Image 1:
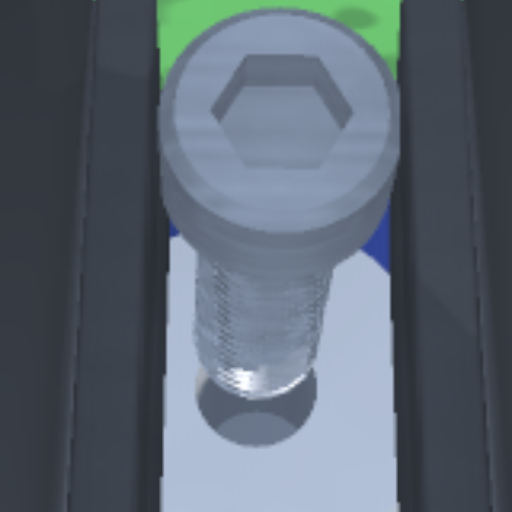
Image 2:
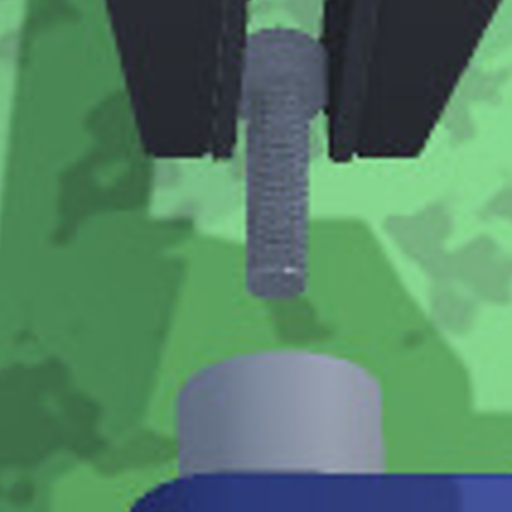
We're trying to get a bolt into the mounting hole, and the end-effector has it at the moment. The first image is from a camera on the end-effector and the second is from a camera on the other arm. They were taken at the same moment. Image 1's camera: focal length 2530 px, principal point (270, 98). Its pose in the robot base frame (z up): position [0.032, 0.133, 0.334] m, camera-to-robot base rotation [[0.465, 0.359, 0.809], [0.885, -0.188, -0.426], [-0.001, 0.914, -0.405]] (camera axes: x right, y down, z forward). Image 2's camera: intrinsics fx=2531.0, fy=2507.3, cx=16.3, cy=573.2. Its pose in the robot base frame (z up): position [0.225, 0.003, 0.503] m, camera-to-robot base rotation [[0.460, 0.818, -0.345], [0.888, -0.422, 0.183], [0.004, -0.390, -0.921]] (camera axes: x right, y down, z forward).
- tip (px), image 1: (256, 340)
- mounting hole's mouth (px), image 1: (256, 388)
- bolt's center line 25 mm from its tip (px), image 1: (280, 126)
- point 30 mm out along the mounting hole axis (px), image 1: (255, 164)
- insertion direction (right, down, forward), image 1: [0.00, 0.41, 0.91]
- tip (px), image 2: (276, 285)
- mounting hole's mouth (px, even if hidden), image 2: (278, 398)
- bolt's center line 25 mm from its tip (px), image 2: (278, 64)
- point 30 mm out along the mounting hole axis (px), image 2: (269, 123)
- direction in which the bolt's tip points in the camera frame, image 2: [-0.05, 0.92, -0.40]
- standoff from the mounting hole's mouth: 11 mm
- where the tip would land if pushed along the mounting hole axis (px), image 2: (279, 392)
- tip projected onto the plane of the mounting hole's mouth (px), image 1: (256, 410)
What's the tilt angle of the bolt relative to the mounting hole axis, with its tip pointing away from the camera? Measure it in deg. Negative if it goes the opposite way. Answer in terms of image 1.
0
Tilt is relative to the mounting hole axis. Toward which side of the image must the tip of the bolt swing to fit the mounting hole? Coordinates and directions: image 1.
Right
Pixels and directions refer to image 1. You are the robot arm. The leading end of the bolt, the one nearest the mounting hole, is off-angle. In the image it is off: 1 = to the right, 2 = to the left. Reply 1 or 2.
2
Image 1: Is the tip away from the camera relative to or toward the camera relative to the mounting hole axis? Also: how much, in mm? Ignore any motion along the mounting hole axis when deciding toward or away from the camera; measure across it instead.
toward, 1 mm
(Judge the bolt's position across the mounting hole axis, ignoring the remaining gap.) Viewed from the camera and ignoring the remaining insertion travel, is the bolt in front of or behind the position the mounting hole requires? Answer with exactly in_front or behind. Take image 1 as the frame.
in_front
